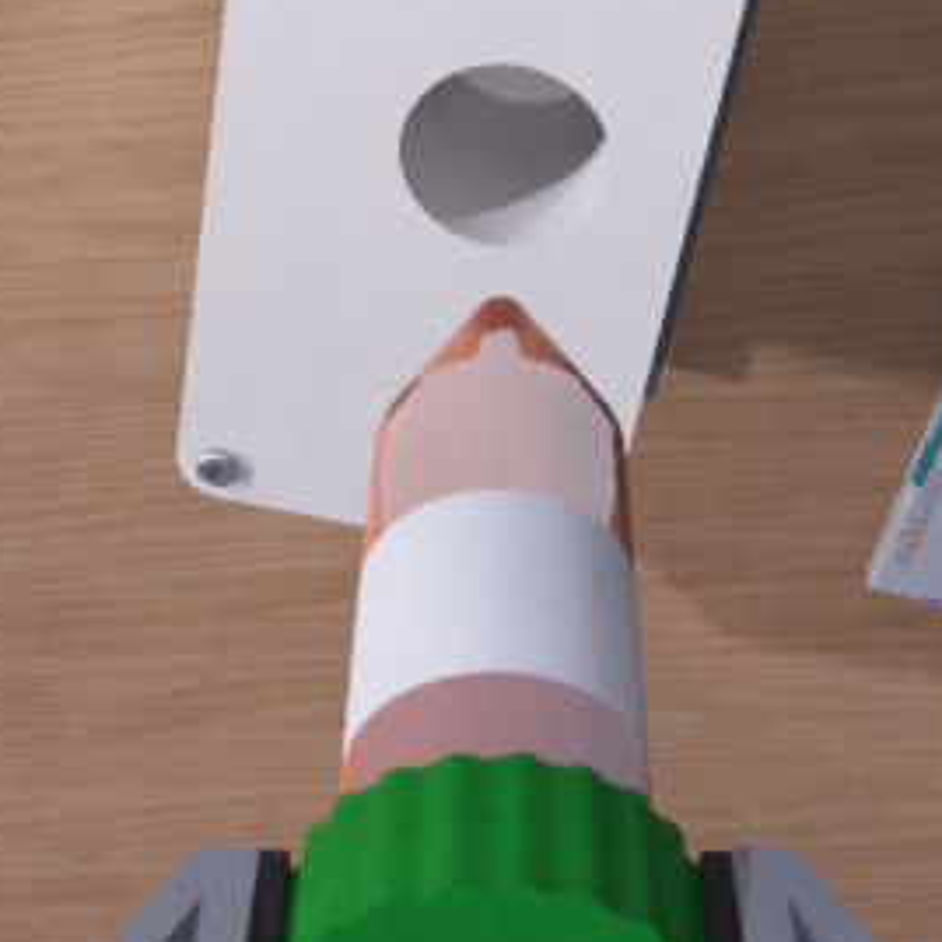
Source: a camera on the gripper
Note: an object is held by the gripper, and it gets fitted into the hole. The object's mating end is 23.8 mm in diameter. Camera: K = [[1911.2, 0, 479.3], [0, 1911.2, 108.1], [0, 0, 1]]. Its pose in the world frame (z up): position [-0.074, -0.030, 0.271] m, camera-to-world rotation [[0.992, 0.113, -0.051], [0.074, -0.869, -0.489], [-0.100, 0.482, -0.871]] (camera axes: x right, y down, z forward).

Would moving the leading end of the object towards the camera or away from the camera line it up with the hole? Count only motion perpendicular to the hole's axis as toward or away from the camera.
Towards
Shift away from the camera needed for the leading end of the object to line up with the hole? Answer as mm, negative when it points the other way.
-3.6
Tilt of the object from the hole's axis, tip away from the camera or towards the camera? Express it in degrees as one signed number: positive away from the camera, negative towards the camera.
-1
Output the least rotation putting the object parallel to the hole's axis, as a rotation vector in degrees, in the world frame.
[-1, -5, 0]
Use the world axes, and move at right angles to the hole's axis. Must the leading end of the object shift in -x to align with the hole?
Yes
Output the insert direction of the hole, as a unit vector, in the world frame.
[0.00, 0.00, -1.00]
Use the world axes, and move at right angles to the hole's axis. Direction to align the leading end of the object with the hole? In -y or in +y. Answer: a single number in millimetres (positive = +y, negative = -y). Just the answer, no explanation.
3.8
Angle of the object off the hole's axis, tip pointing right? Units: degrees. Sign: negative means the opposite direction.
-5
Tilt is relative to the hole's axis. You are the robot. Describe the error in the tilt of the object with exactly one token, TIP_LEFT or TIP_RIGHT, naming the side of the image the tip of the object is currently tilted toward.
TIP_LEFT
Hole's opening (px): (504, 157)
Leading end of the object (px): (500, 319)
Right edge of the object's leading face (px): (529, 322)
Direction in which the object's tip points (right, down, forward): [0.02, -0.51, 0.86]
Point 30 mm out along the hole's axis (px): (477, 307)
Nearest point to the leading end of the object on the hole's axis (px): (481, 287)
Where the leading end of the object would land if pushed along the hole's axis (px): (521, 188)
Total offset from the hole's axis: 4.4 mm
